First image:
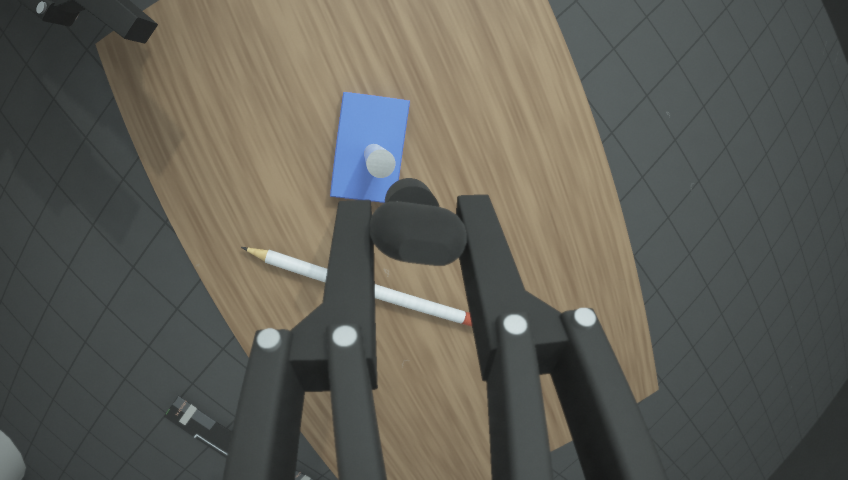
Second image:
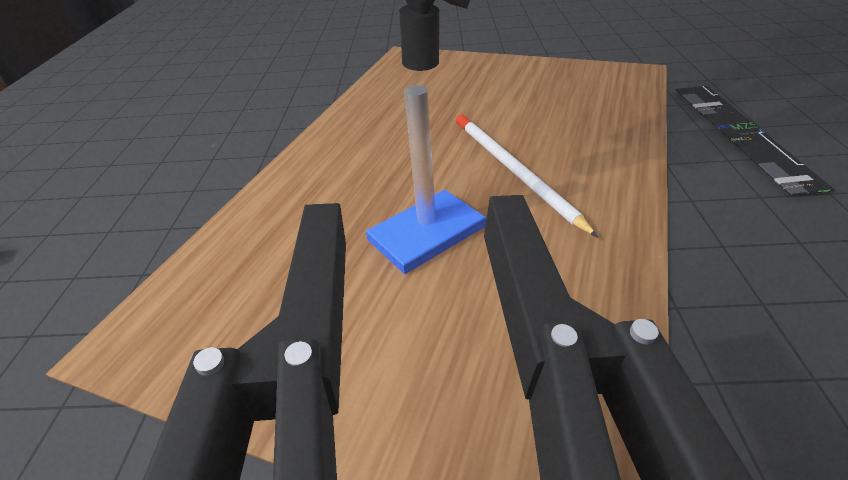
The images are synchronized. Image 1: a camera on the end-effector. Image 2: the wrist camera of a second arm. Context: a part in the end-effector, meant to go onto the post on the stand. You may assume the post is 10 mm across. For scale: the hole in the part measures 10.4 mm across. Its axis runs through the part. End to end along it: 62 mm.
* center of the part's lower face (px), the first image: (408, 201)
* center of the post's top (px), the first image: (381, 163)
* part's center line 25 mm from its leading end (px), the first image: (413, 216)
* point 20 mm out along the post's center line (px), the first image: (384, 168)
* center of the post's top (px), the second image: (415, 90)
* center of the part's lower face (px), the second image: (420, 62)
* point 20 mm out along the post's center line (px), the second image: (411, 41)
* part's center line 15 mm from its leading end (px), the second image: (419, 27)
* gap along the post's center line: 5 mm
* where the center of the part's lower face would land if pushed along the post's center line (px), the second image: (421, 75)
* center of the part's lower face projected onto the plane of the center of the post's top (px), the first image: (406, 199)
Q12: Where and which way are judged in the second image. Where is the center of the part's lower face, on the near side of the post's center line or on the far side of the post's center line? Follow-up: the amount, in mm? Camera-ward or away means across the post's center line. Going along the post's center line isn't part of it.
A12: far side, 15 mm
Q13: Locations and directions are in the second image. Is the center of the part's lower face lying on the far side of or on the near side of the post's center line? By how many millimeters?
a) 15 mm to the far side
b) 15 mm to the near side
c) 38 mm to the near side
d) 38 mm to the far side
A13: a
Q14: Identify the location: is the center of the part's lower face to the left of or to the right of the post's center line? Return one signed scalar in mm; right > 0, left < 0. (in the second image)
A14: 3
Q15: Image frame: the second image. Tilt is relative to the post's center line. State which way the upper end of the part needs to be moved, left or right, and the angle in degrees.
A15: Left, 3 degrees
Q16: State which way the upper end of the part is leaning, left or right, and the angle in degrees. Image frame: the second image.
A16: Right, 3 degrees
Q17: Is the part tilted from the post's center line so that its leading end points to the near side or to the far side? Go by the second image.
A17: far side
